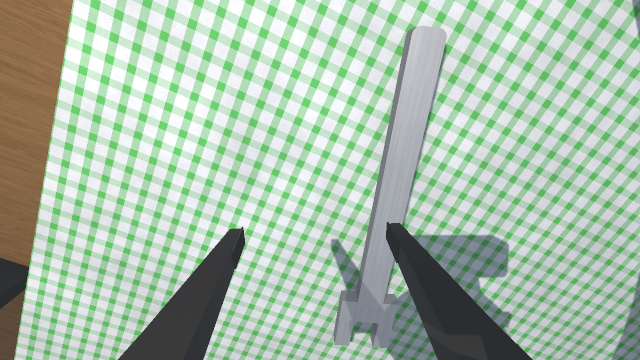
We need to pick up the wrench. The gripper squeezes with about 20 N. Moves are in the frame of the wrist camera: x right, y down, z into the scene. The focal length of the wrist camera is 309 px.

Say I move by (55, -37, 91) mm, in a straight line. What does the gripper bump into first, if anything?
Nothing

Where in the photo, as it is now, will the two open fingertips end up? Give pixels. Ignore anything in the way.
(352, 160) and (435, 157)

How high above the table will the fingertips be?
25 mm
